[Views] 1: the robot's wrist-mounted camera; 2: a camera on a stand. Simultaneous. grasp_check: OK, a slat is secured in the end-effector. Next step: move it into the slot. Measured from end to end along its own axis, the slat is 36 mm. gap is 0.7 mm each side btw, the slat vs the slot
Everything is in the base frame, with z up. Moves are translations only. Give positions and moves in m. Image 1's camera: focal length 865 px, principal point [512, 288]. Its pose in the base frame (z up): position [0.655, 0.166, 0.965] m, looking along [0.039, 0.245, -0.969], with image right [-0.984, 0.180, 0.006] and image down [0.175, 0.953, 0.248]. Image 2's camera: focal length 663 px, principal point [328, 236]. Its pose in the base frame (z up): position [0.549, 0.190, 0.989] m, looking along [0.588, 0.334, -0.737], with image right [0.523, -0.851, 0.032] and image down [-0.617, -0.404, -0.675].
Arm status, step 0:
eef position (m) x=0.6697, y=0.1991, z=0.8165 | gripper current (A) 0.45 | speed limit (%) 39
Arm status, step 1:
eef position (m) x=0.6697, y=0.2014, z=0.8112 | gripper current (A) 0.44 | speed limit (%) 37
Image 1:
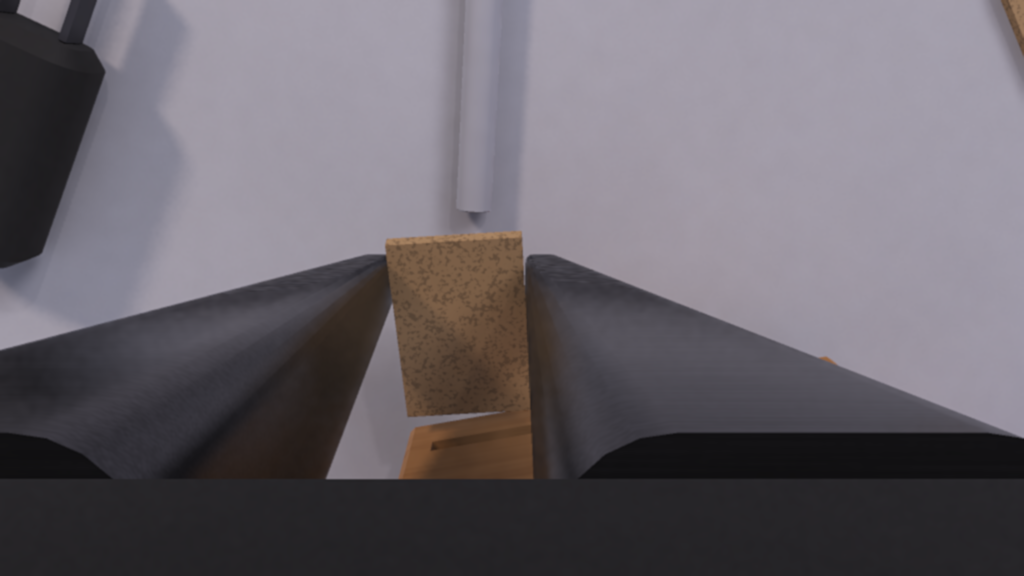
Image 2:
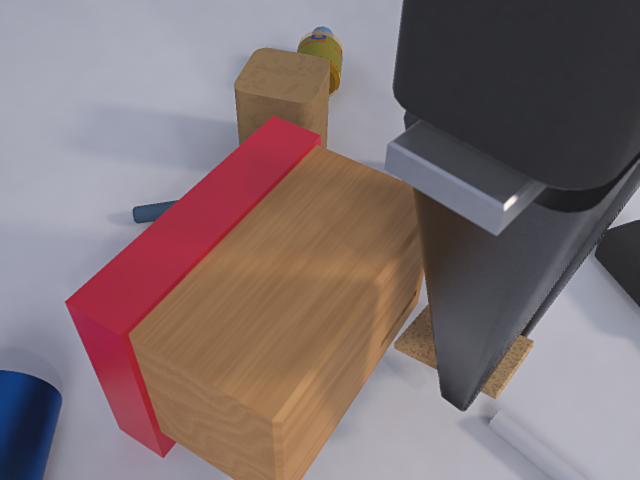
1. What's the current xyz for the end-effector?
x=0.6697, y=0.2014, z=0.8112
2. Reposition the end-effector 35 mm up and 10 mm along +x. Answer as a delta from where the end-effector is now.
x=0.0100, y=0.0000, z=0.0350
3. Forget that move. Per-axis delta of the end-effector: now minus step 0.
x=0.0000, y=0.0023, z=-0.0053
